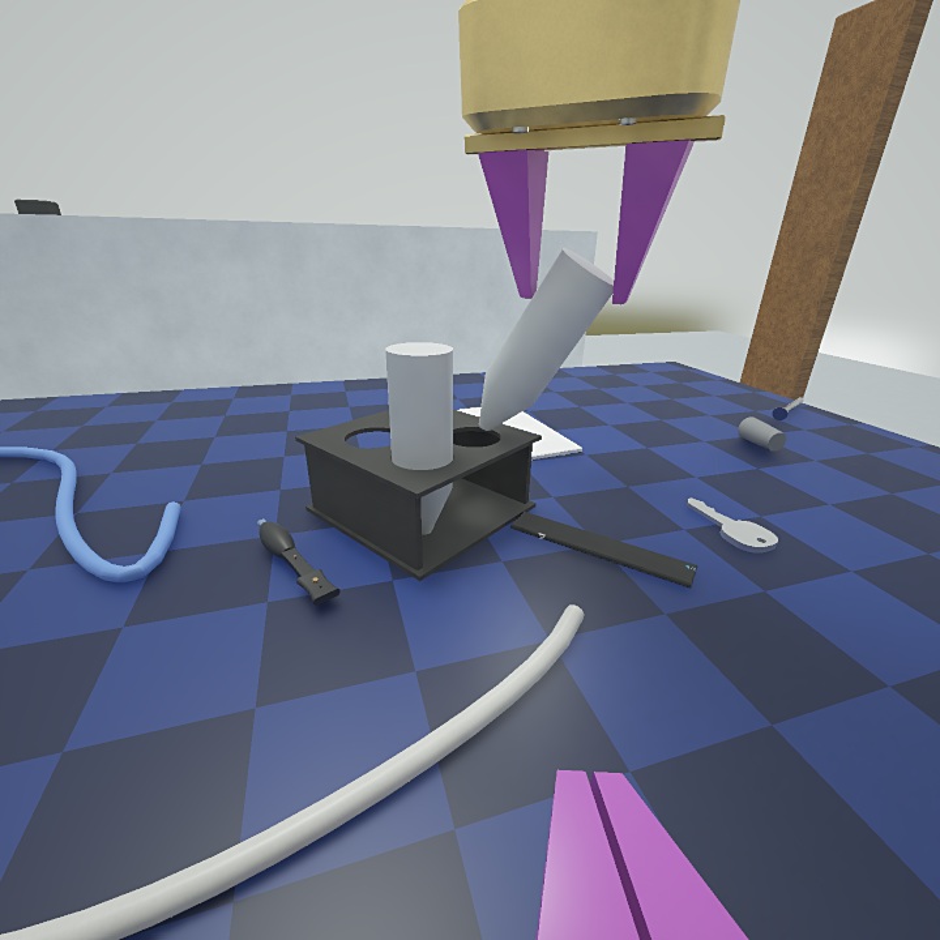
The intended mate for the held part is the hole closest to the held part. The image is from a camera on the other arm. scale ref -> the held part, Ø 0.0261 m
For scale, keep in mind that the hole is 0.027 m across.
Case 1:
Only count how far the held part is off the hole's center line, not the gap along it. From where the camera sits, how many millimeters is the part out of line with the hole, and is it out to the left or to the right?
5 mm, to the right
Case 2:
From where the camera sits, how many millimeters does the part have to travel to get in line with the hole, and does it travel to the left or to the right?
5 mm, to the left
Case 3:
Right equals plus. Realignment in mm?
-5 mm
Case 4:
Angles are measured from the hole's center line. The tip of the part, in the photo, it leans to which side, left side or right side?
left
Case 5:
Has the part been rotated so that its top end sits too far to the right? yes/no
yes
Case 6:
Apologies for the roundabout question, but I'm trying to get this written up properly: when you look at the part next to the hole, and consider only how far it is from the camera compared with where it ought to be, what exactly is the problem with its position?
It's too far from the camera
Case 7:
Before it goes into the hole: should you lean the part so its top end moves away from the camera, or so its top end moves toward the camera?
away
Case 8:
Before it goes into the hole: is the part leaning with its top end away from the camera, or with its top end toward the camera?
toward
